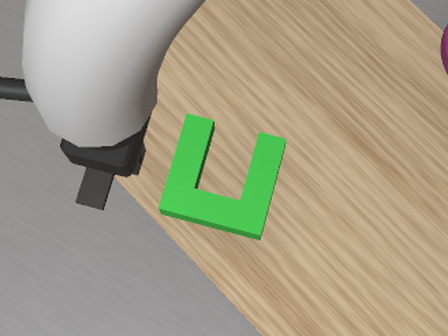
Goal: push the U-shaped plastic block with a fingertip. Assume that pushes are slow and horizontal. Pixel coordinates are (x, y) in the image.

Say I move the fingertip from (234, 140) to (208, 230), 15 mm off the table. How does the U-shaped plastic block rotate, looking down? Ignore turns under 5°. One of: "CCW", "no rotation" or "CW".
no rotation
